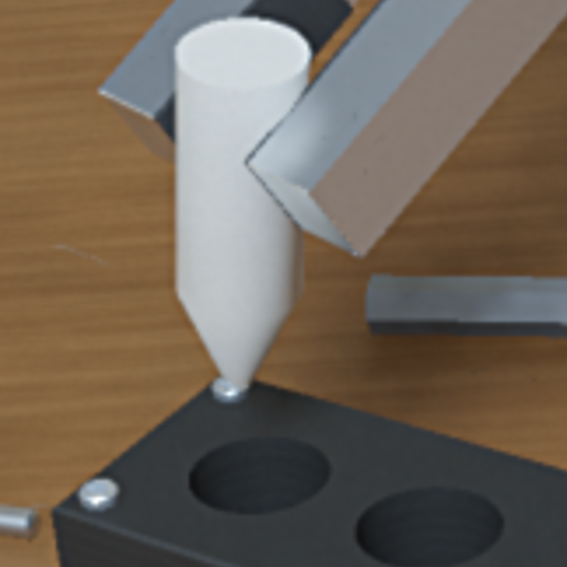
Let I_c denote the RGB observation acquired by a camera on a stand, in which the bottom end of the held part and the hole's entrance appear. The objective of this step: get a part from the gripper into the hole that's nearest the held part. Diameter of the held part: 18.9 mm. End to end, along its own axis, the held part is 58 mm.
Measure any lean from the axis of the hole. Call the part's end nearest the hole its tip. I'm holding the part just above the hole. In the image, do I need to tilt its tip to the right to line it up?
Yes

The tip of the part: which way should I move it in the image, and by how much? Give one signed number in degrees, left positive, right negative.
-6°

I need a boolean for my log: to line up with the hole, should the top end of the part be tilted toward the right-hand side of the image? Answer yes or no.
no

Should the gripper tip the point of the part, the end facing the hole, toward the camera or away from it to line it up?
Toward the camera

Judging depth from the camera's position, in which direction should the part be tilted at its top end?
Away from the camera's position

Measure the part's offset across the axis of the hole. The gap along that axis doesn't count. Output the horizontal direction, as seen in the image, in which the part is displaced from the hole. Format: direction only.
left

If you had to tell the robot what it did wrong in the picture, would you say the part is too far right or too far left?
I'd say it's too far left.

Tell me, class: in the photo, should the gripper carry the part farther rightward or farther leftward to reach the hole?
It should carry it farther rightward.
